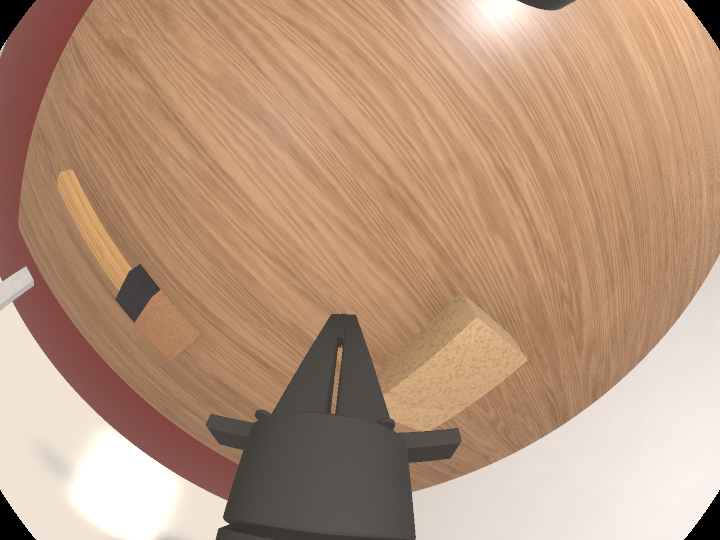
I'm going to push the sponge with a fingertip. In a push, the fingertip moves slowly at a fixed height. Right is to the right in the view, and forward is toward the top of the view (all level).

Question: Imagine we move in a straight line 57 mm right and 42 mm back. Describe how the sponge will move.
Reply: It slides along with almost no turn.
